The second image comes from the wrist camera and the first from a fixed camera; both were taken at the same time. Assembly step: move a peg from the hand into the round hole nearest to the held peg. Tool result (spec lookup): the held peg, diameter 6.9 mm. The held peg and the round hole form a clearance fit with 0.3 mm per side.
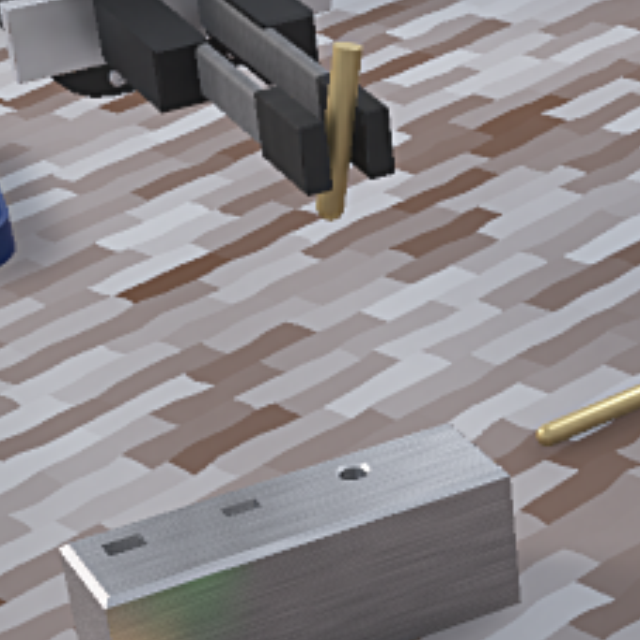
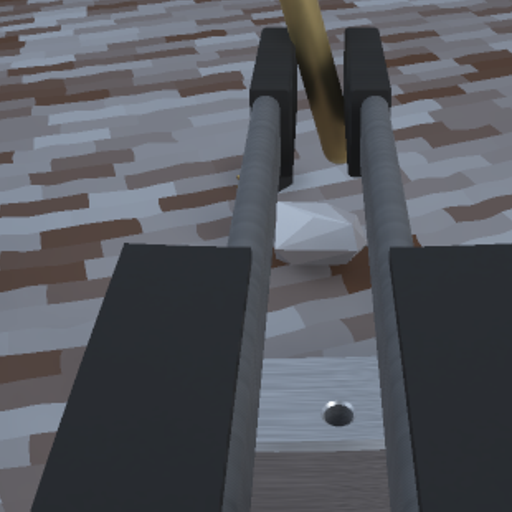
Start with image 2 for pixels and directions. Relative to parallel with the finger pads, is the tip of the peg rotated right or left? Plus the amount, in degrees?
right, 14.1°
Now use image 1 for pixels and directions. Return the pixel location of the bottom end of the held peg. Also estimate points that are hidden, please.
[328, 220]
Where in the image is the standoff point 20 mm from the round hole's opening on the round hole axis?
[344, 403]
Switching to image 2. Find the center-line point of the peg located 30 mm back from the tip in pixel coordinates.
[306, 27]
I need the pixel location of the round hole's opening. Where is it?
[338, 413]
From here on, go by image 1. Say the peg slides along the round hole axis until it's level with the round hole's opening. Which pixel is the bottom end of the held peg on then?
[360, 480]
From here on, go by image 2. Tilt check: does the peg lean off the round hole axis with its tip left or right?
right
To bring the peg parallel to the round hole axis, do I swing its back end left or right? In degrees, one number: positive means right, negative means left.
14.1
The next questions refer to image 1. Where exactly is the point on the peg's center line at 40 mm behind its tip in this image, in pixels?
[347, 54]
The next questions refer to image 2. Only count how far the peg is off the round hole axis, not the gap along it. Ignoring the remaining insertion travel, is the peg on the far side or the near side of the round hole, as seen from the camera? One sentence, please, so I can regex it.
It is on the far side.
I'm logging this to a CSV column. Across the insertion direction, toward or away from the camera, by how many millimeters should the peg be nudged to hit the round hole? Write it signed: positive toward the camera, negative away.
5
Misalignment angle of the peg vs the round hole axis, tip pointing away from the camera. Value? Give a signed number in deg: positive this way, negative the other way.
1.4
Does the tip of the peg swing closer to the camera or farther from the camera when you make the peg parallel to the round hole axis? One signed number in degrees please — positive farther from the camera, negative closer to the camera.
-1.4
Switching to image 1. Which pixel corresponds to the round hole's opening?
[352, 471]
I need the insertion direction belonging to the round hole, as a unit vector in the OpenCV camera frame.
[0.08, 0.82, 0.57]
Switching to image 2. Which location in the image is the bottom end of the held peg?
[343, 161]
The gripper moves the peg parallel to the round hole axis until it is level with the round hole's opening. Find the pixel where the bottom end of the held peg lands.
[338, 398]
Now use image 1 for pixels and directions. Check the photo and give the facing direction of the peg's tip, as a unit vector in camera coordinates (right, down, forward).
[-0.14, 0.87, 0.46]
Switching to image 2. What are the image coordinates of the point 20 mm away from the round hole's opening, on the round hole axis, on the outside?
[339, 360]
